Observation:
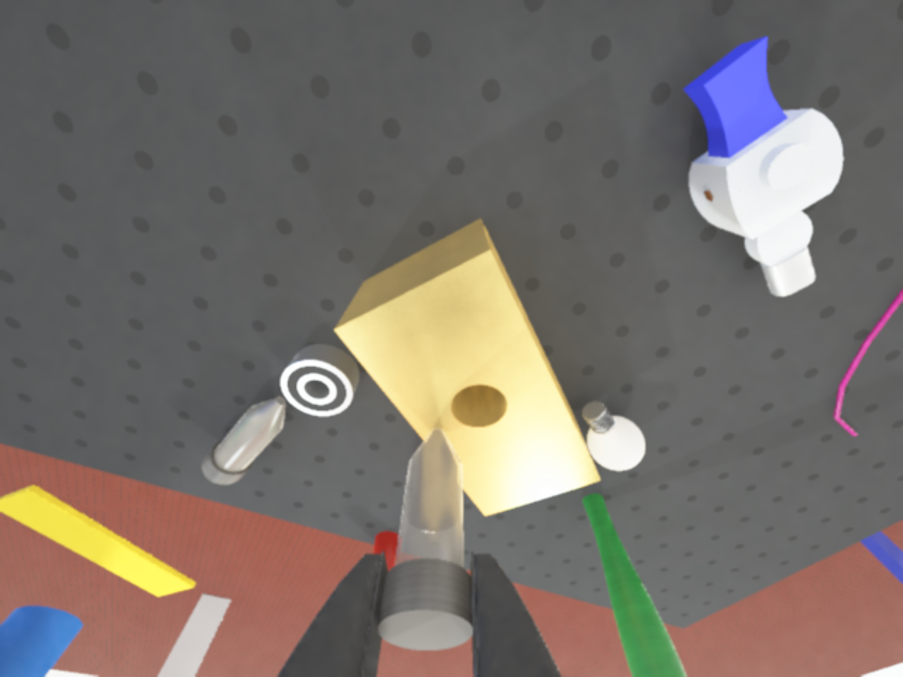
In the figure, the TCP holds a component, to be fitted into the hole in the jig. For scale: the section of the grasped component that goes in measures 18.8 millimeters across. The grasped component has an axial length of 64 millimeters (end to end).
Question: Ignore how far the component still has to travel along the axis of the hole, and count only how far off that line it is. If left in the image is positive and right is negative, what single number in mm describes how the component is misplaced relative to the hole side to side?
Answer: +16.2 mm
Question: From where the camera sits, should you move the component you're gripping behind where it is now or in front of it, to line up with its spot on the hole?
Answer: In front
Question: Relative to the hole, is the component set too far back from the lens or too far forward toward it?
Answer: Too far back from the lens, 12.5 mm.
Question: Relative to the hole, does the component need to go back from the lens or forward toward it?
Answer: Forward toward the lens, 12.5 mm.
